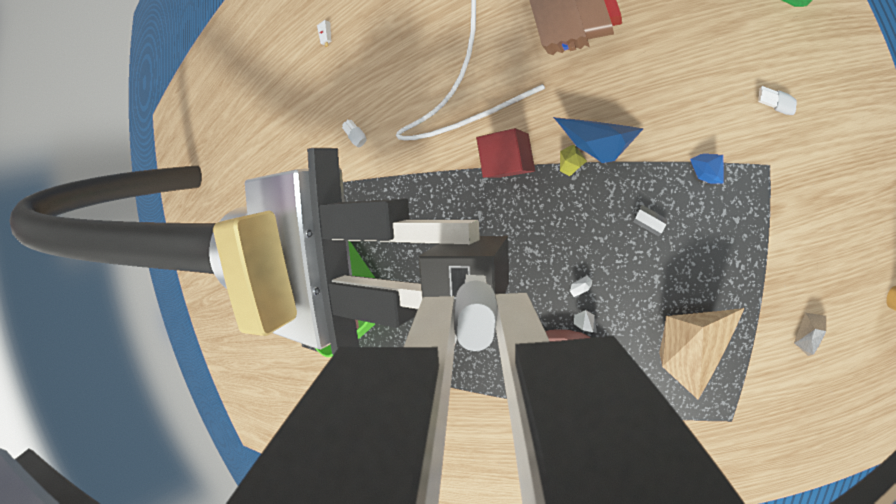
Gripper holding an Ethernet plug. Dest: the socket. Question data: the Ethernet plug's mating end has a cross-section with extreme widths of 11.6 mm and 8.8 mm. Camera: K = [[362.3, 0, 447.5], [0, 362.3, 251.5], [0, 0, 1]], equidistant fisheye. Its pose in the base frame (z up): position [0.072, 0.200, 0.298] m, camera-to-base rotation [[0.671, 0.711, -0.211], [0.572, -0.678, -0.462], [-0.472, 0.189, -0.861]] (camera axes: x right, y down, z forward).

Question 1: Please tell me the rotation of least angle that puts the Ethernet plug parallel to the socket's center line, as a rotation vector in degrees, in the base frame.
[8, -9, 0]
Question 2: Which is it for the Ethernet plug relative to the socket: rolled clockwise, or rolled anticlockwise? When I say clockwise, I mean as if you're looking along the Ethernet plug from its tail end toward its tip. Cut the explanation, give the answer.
clockwise
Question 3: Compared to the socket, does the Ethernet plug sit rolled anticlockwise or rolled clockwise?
clockwise
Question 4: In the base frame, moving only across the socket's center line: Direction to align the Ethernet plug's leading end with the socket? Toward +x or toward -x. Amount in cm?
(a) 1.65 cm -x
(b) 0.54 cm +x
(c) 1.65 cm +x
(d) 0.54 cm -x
d
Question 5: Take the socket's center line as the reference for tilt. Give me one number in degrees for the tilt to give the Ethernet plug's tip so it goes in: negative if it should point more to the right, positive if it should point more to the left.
-12°
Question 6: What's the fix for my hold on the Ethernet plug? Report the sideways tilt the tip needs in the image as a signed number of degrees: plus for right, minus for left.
12°
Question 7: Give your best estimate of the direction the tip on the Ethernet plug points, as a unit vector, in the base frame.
[-0.31, -0.28, -0.91]
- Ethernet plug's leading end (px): (474, 291)
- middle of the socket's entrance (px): (460, 282)
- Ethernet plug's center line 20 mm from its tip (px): (475, 311)
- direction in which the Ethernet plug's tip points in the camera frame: [0.06, -0.20, 0.98]
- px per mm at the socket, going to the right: 2.6
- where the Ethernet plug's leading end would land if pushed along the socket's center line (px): (479, 283)
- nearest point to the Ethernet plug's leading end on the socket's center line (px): (453, 290)
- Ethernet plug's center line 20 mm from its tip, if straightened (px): (460, 311)
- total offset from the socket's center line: 0.76 cm
